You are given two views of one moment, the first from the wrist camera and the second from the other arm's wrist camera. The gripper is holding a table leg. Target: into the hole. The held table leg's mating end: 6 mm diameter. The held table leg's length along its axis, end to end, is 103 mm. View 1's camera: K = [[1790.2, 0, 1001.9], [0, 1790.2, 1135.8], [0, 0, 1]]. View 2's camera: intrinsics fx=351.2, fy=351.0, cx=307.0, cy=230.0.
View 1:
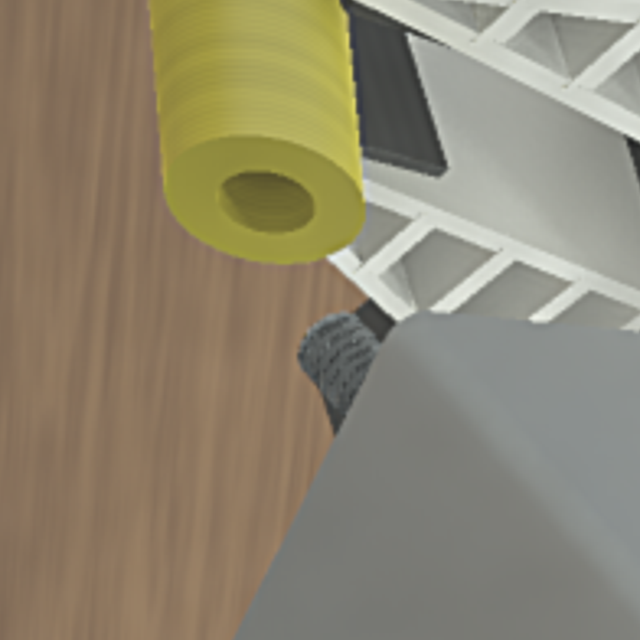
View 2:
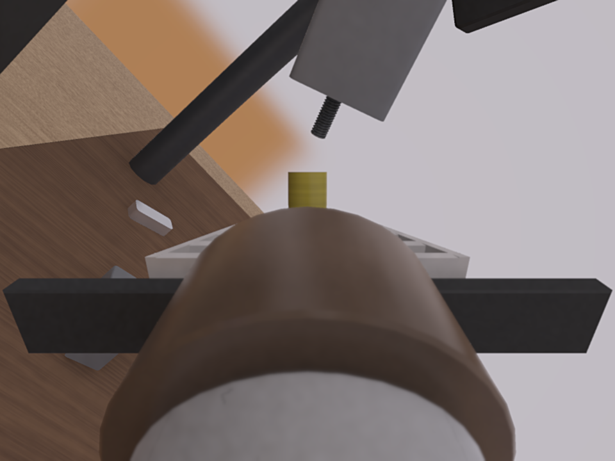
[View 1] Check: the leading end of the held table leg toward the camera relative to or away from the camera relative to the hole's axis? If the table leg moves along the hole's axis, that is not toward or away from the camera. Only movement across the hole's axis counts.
Toward
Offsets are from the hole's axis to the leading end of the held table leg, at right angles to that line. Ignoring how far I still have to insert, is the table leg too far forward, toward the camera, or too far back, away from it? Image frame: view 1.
It's too far forward.
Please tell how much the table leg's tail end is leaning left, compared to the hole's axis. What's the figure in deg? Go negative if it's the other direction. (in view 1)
-32
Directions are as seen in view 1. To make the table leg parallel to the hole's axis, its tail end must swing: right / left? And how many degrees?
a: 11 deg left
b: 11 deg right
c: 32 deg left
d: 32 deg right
c
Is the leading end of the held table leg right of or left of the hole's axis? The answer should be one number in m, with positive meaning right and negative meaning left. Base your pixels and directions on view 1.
0.004
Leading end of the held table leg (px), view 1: (329, 342)
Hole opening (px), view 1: (267, 202)
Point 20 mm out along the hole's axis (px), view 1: (288, 441)
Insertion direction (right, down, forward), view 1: [-0.14, -0.98, 0.16]
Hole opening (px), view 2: (307, 172)
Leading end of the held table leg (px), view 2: (317, 135)
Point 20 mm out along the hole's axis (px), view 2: (307, 115)
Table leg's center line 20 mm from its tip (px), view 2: (342, 79)
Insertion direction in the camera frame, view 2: [0.00, 0.99, 0.16]
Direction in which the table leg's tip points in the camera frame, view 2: [-0.40, 0.77, 0.50]
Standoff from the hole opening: 0.013 m
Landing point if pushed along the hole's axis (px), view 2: (317, 172)
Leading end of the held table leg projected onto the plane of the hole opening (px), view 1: (314, 188)
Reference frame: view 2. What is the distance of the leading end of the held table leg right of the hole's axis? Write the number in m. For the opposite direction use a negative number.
0.004
